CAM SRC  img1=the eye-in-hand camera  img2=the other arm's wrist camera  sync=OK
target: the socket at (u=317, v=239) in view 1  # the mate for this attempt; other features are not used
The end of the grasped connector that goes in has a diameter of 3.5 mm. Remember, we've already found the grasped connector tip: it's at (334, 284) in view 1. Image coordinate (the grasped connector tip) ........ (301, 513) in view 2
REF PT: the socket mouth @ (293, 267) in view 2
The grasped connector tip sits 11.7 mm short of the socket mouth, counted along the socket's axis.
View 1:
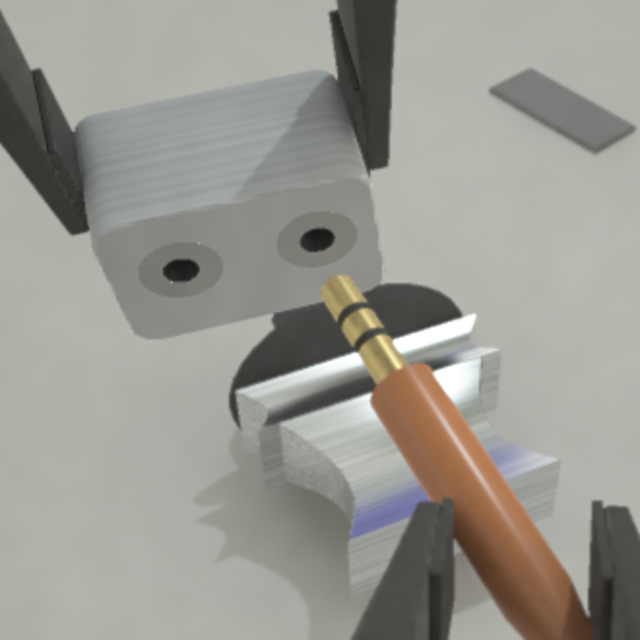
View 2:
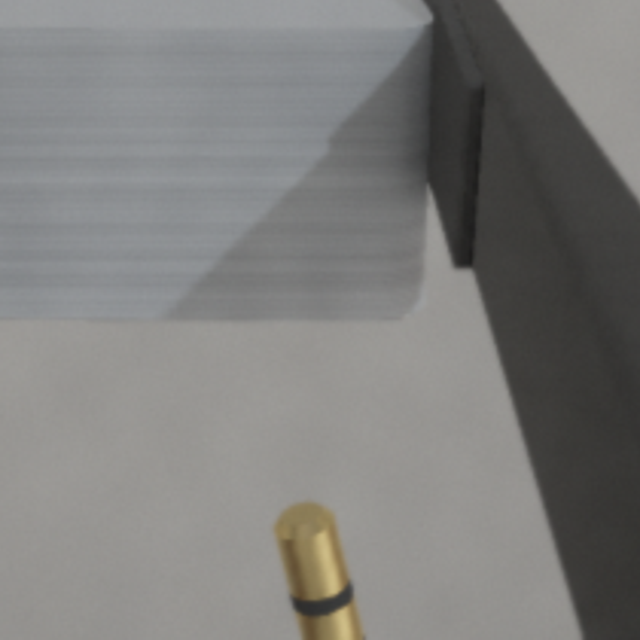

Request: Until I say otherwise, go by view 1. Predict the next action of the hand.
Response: Swing the grasped connector's tail end 14° to the left, pivoting on its tip. Shift the grasped connector 6.7 mm away from the viewer. Then push it straight in.
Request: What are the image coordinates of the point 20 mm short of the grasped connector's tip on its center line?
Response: (432, 436)
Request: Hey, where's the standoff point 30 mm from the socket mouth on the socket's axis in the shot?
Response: (382, 474)
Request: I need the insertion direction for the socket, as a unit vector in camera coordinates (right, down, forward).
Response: [-0.29, -0.84, 0.45]
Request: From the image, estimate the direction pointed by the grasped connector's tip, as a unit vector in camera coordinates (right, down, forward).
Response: [-0.51, -0.76, 0.40]
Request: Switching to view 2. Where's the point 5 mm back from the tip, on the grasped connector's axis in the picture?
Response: (322, 594)
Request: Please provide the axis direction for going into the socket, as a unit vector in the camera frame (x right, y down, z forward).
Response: [0.00, -0.98, -0.17]
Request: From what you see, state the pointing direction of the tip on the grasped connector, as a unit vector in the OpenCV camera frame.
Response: [-0.24, -0.95, -0.17]
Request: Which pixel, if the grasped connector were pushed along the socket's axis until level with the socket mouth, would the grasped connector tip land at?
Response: (305, 312)
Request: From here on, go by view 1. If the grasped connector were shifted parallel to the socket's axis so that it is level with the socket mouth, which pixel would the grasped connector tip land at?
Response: (309, 196)
